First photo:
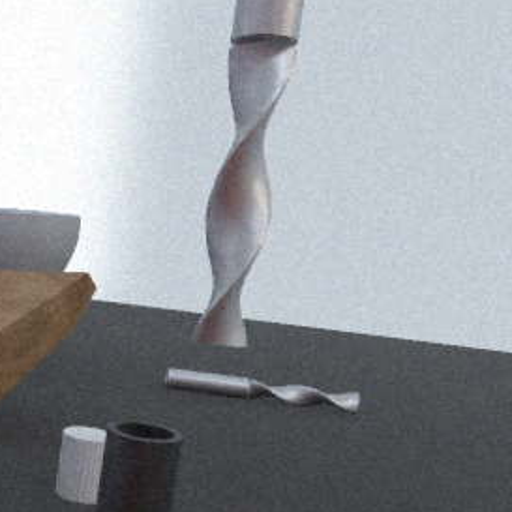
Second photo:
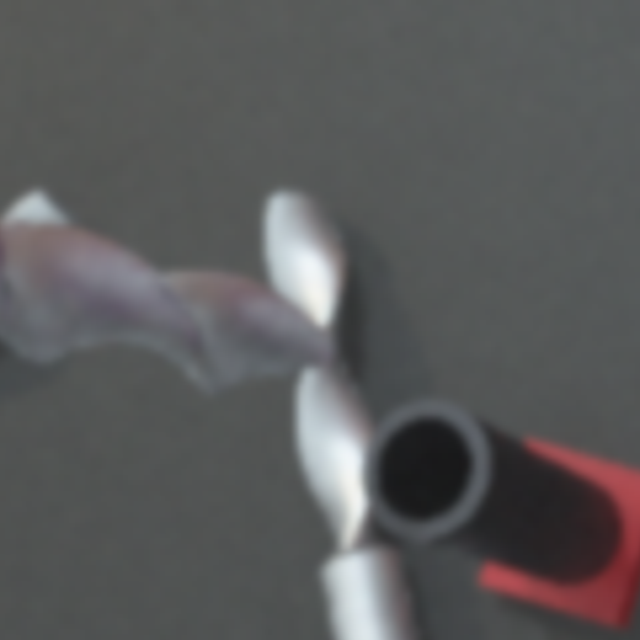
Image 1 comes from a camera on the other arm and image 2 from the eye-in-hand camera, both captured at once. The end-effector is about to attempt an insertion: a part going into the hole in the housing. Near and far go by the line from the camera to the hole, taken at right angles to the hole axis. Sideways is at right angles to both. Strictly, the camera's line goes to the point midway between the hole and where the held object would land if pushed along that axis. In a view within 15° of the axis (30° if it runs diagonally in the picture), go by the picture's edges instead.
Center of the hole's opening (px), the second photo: (423, 469)
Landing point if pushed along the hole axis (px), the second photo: (365, 389)
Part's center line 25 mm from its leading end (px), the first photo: (236, 223)
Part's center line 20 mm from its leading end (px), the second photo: (192, 327)

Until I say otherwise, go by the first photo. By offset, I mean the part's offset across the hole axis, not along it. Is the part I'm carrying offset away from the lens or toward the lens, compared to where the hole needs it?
It's offset toward the lens.

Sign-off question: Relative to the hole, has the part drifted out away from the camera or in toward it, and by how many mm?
In toward the camera, 5.0 mm
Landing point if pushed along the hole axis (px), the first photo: (201, 446)

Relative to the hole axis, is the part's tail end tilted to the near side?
No
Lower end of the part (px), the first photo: (218, 344)
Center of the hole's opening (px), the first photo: (145, 431)

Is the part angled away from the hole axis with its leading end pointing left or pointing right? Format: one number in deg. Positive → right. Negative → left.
1
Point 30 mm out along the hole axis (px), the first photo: (165, 298)
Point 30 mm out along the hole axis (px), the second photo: (317, 424)
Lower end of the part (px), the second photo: (284, 349)
